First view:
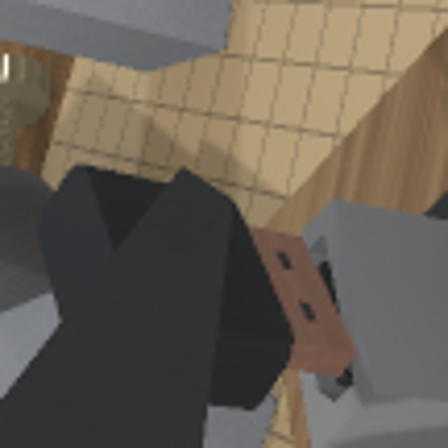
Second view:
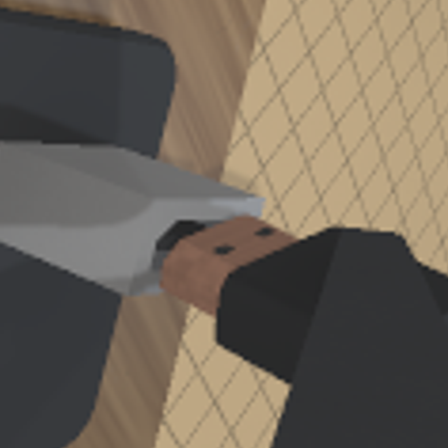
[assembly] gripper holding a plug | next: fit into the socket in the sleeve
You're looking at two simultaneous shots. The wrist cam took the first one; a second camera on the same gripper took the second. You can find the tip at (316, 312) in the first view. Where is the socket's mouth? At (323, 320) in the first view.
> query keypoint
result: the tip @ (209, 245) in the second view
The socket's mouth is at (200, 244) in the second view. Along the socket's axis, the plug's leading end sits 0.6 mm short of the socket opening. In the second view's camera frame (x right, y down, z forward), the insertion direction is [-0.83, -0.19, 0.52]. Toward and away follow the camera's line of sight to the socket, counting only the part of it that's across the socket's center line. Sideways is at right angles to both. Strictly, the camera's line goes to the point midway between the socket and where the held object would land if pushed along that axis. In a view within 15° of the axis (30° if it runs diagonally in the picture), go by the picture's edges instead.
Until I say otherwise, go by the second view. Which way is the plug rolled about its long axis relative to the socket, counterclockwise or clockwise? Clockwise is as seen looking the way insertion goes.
counterclockwise

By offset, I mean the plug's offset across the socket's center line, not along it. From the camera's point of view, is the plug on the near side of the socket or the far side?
The far side.

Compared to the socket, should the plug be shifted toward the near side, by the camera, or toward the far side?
Toward the near side, 0.7 mm.

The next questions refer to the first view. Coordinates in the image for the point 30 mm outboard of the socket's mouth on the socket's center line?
(37, 280)

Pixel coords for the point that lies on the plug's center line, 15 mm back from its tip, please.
(190, 289)

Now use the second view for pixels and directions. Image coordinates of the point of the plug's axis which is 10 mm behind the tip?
(286, 284)

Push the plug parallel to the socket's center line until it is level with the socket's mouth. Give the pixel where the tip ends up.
(205, 243)

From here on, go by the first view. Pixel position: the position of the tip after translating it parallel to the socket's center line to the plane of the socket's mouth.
(321, 312)
